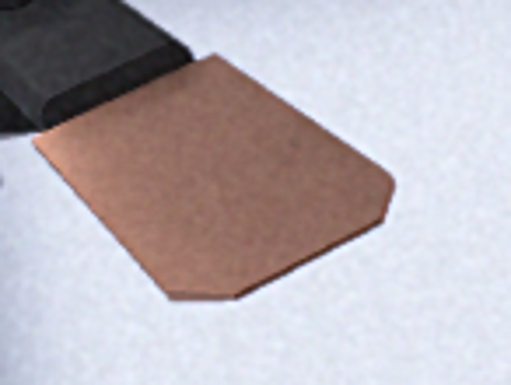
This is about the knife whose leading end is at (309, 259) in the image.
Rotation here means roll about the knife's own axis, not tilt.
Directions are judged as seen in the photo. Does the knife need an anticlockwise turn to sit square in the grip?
No
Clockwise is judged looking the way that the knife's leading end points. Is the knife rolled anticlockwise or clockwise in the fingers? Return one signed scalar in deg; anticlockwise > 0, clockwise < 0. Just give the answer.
-11
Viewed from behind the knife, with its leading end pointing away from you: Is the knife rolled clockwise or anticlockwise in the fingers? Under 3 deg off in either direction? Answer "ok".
Clockwise
